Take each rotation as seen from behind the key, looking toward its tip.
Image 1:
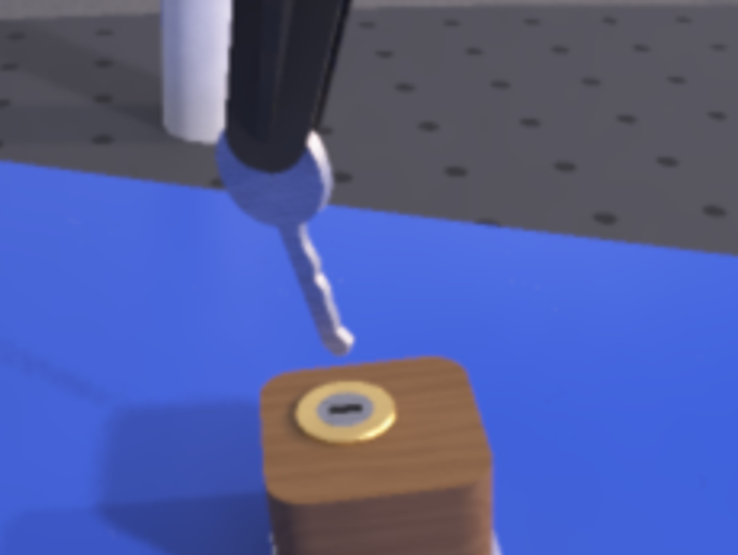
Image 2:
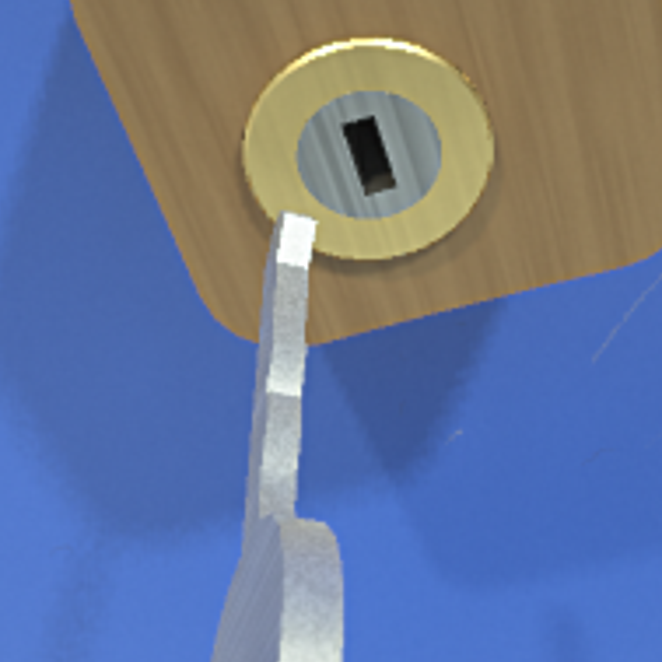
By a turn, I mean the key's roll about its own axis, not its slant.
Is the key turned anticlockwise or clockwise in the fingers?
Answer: Clockwise
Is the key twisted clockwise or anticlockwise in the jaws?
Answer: Clockwise
